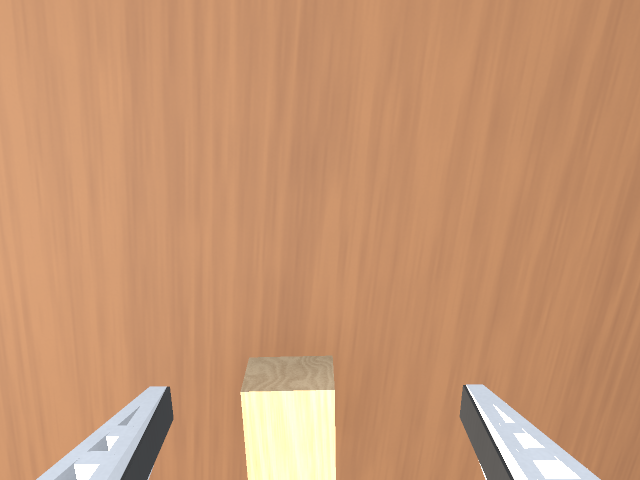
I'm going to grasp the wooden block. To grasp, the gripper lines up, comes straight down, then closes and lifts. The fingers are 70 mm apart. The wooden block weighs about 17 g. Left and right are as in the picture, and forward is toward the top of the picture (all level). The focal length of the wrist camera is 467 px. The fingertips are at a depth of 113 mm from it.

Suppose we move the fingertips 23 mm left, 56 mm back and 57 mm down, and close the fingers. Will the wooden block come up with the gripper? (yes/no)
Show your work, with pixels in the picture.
Open fingertips: (169, 431) and (347, 429)
Their height above the table: 8 mm
Way in: clear.
The fingers overlap it by 14 mm from their tips.
Width at the pads: 33 mm
Once gripped, the pads press on it about 5° from head-on.
Weight: about 17 g
Center of mass: (291, 417), 9 mm horizontally from the middle of where it's gripped
The pads can hold that.
Answer: yes

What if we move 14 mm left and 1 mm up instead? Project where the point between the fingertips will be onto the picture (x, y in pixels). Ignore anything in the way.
(258, 404)
